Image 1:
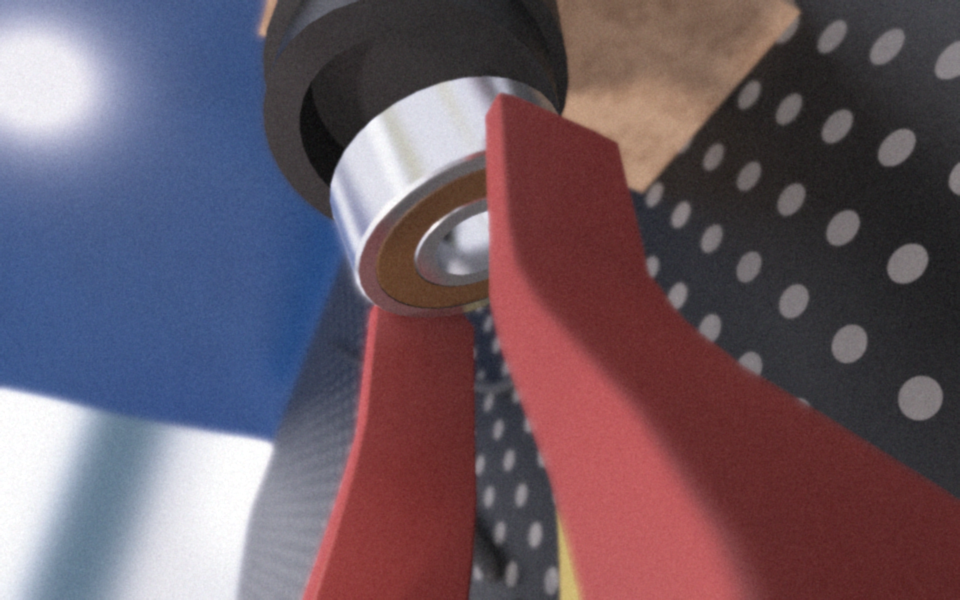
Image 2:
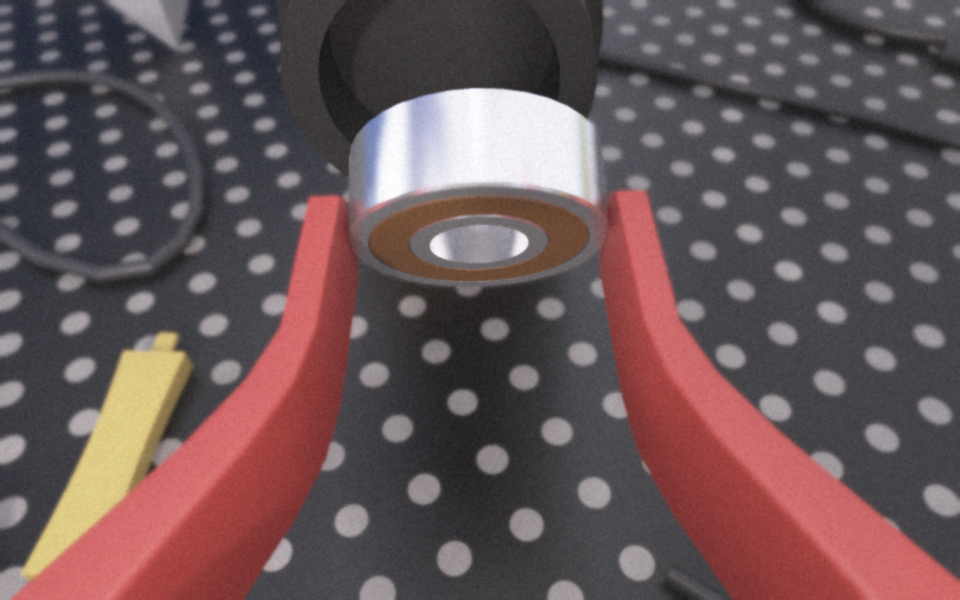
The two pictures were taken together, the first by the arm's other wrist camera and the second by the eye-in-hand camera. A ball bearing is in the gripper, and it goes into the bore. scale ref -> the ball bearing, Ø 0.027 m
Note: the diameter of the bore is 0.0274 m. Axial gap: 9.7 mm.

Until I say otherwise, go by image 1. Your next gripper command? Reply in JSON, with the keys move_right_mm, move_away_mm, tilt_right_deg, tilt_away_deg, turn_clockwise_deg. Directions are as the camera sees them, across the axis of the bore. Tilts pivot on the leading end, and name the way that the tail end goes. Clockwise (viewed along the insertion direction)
{"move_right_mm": -4.5, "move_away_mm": 2.5, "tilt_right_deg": -21, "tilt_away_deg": -7, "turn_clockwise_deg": 0}
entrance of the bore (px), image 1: (413,140)
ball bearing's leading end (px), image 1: (450,178)
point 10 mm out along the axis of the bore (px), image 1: (409,194)
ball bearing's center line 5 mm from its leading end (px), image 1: (466,211)
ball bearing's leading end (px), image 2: (475,164)
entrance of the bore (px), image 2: (440,87)
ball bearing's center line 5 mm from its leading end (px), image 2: (477,205)
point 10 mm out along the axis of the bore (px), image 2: (437,141)
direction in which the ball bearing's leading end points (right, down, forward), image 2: [-0.04, -0.95, 0.31]
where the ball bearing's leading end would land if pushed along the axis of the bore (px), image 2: (475,112)
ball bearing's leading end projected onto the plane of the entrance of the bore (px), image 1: (451,126)
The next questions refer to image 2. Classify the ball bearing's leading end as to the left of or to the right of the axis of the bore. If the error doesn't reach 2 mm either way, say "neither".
right
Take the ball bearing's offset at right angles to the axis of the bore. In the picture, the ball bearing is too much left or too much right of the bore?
Too much right
